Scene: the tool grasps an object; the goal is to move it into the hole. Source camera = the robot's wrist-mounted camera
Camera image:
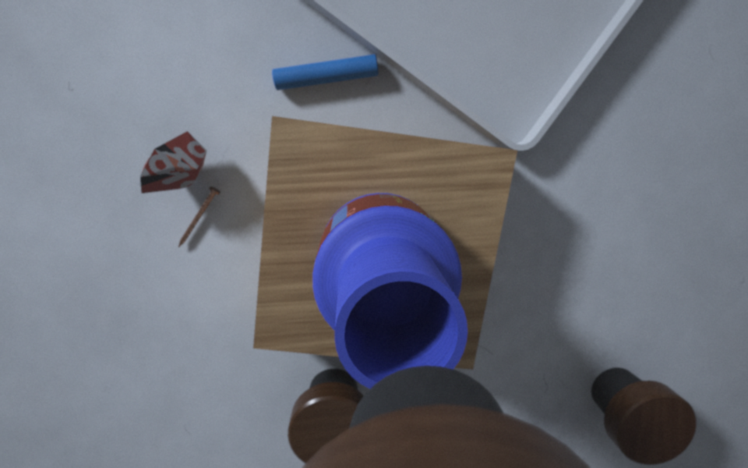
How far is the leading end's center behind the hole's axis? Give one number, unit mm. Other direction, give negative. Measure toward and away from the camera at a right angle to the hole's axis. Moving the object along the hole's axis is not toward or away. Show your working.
Leading end at (428, 440), hole at (401, 335)
Gap along the axis ≈ 35.6 mm
Pushed straight in, it lands at (401, 335)
Its miss has a component of 0.5 px away from the viewer
Scale that way ≈ 3.94 px/mm
Offset = 0.5 / 3.94 = 0.1 mm
Final answer: +0.1

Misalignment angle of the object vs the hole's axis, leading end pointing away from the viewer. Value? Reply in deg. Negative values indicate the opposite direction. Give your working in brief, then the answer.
If it were straight, the object would be seen about 39° from end-on
It's seen about 33° from end-on
Its rear end leans 39 - 33 = 6° toward the viewer, so its leading end points away from the viewer
Final answer: +6

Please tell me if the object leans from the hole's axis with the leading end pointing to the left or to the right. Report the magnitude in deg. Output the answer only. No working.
right, 4°
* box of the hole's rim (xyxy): [344, 281, 457, 386]
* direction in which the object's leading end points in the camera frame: [0.05, -0.13, 0.99]
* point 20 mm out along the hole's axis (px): (413, 383)
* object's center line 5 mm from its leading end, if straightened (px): (434, 465)
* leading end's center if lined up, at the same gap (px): (428, 440)
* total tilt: 8°
